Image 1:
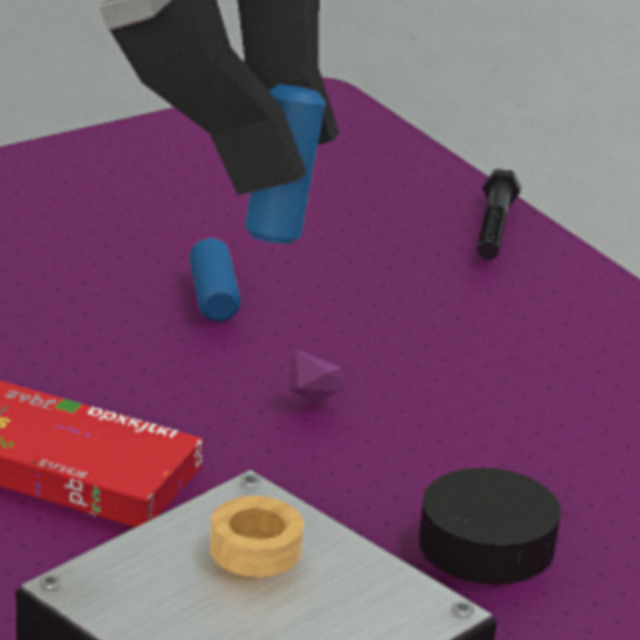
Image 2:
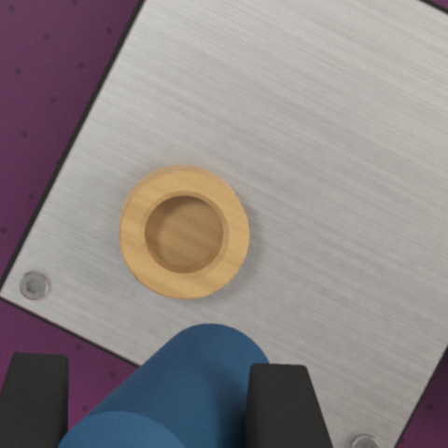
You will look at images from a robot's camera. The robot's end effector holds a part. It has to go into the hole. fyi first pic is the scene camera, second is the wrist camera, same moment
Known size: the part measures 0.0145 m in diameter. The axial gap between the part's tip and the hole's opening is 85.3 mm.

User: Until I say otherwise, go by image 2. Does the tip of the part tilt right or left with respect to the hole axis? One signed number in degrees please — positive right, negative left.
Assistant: +18
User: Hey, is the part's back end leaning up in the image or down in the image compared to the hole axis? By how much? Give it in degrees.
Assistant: Up, 1°
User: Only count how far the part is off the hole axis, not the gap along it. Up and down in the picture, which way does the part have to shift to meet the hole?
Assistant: Up
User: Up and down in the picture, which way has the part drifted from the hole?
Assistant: Down
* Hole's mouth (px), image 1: (257, 521)
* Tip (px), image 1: (271, 238)
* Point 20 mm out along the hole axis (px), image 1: (261, 459)
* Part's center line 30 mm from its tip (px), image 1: (292, 118)
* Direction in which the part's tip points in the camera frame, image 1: [-0.14, 0.93, 0.35]
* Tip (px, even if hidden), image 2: (218, 380)
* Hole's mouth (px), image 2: (184, 235)
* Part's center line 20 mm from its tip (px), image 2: (171, 435)
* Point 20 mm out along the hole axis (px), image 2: (189, 257)
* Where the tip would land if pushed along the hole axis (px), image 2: (184, 240)
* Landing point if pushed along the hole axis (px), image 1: (254, 520)
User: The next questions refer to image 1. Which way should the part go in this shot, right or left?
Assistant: It should go right.
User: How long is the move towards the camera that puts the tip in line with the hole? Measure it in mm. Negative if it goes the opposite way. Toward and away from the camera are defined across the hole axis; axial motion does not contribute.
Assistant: +0.2
